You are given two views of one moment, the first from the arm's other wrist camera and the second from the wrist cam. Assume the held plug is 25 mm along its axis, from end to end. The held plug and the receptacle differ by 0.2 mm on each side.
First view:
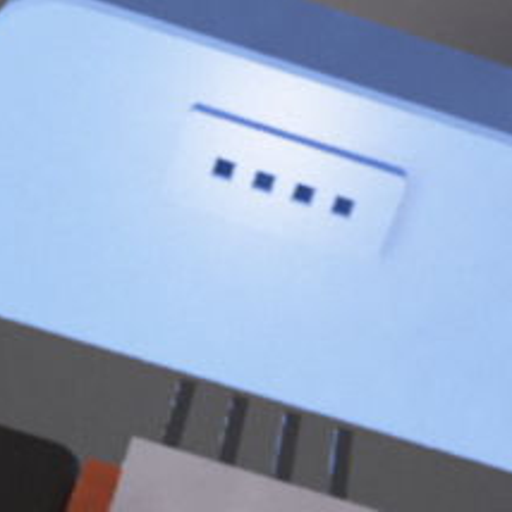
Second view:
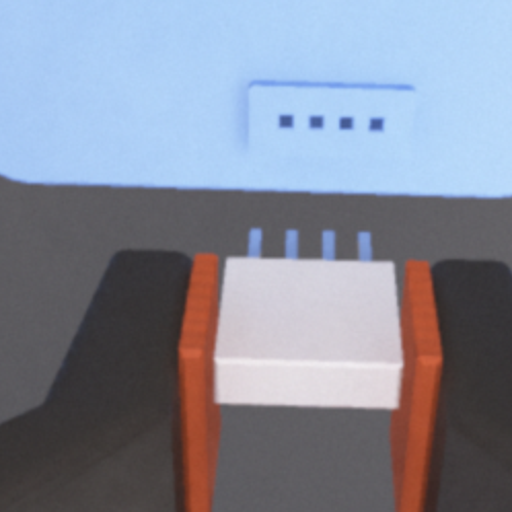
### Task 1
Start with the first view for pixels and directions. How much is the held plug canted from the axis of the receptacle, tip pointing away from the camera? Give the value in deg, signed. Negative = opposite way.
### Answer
0

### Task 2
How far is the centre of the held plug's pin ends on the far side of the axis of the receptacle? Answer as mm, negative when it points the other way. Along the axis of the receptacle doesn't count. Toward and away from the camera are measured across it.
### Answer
0.8

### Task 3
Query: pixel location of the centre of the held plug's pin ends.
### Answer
[265, 411]

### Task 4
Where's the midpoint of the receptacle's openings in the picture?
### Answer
[283, 188]

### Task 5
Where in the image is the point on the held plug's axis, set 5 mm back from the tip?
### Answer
[254, 464]

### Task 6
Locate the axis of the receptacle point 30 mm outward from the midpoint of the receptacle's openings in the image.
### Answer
[229, 421]

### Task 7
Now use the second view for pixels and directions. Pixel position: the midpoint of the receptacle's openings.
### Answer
[331, 123]

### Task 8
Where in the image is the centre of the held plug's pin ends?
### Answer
[310, 235]

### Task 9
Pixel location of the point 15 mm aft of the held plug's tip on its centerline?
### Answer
[308, 320]

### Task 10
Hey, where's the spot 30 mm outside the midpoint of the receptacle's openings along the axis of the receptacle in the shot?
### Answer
[331, 255]

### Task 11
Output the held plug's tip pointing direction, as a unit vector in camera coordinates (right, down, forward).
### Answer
[0.02, -0.62, 0.79]

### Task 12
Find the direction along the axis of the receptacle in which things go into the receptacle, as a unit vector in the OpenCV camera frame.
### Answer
[0.02, -0.62, 0.78]

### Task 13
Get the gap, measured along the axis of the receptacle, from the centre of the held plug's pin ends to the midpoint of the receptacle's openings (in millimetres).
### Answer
27.3

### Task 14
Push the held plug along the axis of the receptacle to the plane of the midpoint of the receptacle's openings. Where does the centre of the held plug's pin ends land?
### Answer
[312, 118]

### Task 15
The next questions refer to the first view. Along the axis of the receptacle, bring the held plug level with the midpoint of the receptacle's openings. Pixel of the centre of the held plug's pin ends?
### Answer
[305, 201]
